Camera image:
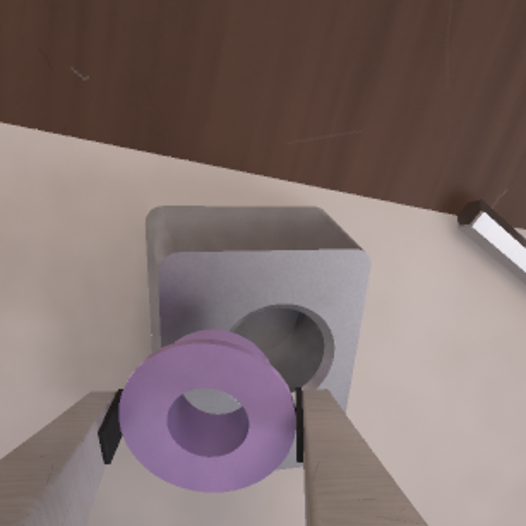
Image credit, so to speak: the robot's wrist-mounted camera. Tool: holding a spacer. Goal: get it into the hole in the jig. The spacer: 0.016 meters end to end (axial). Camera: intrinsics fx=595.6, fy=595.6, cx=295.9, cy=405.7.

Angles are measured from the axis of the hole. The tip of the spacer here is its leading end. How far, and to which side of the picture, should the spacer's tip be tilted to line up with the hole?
13° to the left
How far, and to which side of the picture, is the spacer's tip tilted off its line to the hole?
13° to the right
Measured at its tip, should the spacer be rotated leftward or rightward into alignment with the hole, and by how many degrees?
Leftward, 13°
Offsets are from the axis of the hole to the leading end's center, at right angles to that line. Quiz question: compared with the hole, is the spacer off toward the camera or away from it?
Toward it
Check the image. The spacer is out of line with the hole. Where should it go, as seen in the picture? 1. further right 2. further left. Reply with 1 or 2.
1
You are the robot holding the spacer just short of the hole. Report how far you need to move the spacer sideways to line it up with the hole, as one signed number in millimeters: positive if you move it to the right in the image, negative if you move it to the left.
+15 mm
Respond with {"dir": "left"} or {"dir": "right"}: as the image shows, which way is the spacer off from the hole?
{"dir": "left"}
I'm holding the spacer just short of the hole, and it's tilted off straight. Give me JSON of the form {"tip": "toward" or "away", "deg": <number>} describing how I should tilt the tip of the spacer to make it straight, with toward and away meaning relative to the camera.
{"tip": "toward", "deg": 10}
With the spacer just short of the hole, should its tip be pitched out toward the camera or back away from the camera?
Out toward the camera
